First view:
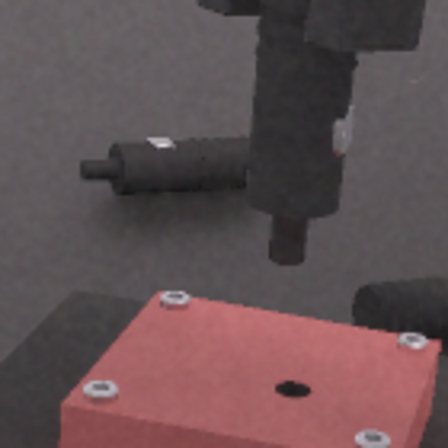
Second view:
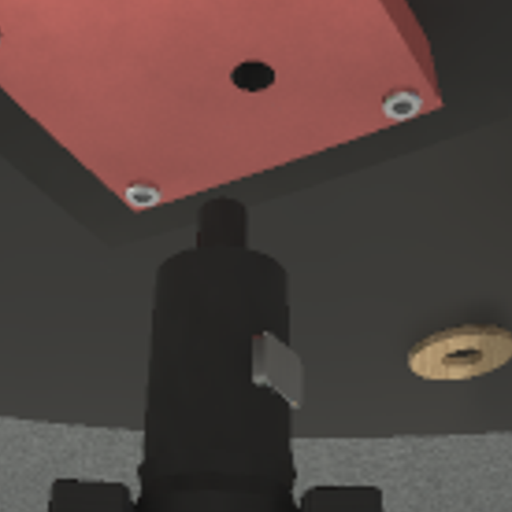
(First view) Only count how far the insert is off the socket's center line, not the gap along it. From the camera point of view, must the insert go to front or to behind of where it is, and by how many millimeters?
To front, 2.2 mm
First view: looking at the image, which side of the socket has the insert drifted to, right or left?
left
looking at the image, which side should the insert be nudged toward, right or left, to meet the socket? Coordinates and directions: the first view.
right
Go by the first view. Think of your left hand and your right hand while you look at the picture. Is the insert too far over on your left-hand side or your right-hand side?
It's too far over on the left-hand side.
